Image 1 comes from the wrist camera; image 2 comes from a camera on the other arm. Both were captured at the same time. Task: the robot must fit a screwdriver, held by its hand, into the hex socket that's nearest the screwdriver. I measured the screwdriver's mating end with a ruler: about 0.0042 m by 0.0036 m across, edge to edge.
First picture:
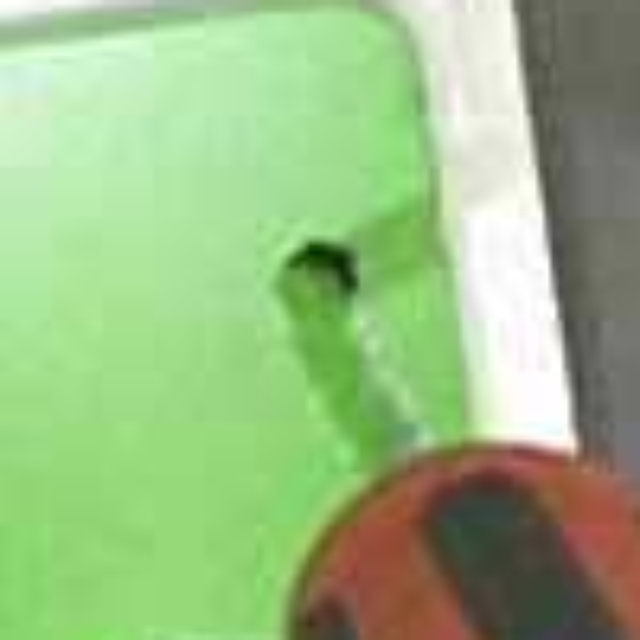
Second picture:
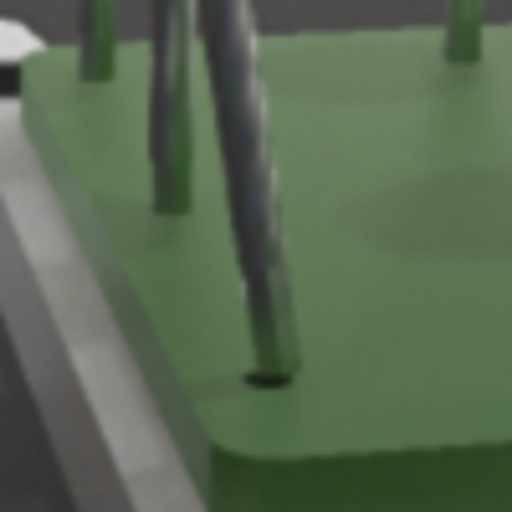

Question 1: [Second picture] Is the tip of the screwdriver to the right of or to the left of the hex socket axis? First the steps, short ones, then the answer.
Tip at (279, 369), hex socket at (268, 379)
Gap along the axis ≈ 0.4 mm
Pushed straight in, it lands at (278, 374)
Its miss has a component of 10.4 px to the right
Scale that way ≈ 12.13 px/mm
Offset = 10.4 / 12.13 = 0.9 mm
Final answer: Right
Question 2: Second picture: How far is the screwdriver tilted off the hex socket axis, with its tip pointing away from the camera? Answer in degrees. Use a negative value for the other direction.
3
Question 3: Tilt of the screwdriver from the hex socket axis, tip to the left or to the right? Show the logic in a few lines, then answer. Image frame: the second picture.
Tip at (279, 369)
30 mm back along its center line: (227, 28)
If it were straight, that would be at (287, 19)
The difference has a component of 59.9 px to the left
At about 12.7 px/mm, that's 59.9 / 12.7 = 4.7 mm
Its rear end leans asin(4.7 / 30) = 9° that way, so its tip points to the right
Final answer: Right
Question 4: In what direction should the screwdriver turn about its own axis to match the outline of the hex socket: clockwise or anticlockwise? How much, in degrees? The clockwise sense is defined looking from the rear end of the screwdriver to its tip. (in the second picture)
Anticlockwise, 3 degrees
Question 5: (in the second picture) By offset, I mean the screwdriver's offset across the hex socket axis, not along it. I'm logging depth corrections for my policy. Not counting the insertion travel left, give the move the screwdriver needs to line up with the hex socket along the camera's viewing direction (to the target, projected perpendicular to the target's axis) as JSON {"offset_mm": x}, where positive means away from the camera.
{"offset_mm": -1.1}
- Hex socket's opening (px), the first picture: (321, 275)
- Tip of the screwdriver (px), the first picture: (304, 295)
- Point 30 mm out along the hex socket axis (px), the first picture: (310, 447)
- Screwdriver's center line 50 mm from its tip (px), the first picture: (456, 577)
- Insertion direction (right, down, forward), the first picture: [-0.03, -0.31, 0.95]
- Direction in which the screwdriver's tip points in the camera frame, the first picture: [-0.19, -0.28, 0.94]
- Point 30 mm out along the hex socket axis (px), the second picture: (276, 29)
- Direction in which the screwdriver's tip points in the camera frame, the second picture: [0.14, 0.90, 0.41]
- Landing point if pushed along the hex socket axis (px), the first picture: (304, 293)
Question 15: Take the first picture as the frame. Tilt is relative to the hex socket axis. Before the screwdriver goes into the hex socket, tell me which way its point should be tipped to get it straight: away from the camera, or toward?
Toward
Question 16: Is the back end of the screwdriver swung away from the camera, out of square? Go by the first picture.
No
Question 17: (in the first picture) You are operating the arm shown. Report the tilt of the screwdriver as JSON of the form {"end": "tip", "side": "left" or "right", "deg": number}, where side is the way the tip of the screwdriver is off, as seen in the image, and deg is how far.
{"end": "tip", "side": "left", "deg": 9}
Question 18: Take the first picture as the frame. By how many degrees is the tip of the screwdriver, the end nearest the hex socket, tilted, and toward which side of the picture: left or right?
9° to the left
